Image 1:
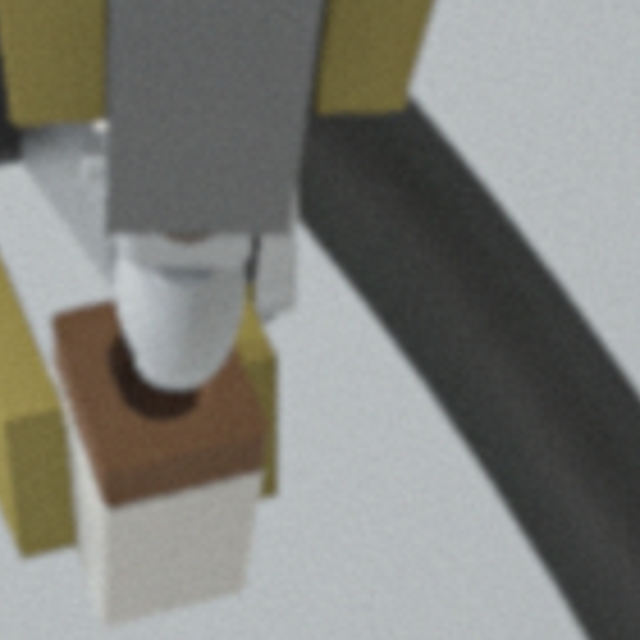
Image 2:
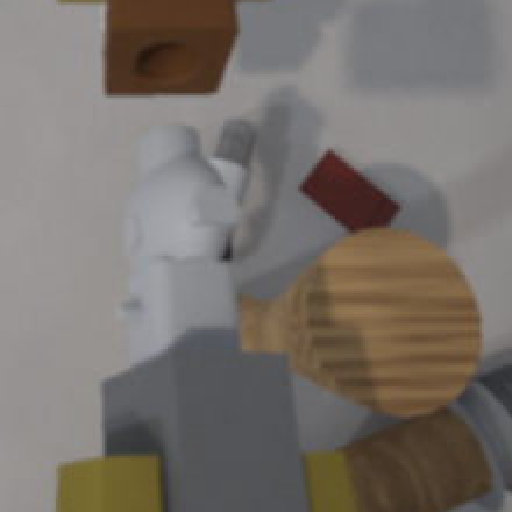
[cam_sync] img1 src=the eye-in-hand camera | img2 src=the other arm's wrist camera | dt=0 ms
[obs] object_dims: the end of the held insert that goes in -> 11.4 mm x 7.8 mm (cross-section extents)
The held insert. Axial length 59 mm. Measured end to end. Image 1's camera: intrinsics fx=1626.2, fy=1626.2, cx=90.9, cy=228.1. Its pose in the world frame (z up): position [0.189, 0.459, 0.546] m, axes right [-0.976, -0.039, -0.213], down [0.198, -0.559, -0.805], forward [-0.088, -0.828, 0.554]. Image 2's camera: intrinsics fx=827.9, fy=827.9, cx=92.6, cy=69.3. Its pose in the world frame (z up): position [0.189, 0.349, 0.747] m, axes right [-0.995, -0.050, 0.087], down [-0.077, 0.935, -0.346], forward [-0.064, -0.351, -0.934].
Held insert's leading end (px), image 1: (173,346)
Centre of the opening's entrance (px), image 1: (157,370)
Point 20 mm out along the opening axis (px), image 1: (163,250)
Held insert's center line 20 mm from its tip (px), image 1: (182,215)
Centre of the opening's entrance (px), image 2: (167,64)
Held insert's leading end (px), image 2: (168,138)
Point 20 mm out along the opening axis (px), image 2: (177,190)
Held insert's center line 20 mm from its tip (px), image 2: (178,270)
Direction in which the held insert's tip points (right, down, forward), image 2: [-0.03, -0.89, 0.46]
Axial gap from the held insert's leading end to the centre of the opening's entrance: 10.2 mm
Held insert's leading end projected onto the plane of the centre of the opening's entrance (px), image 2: (163,78)
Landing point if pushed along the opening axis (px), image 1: (169,404)
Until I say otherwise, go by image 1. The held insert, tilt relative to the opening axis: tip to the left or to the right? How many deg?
0.0°
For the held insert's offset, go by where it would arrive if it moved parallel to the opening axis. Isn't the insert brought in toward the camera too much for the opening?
Yes
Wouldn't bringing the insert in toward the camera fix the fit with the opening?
No
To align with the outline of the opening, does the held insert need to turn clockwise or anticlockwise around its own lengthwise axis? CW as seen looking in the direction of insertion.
Anticlockwise
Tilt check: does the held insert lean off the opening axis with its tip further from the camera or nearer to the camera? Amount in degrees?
0.0°
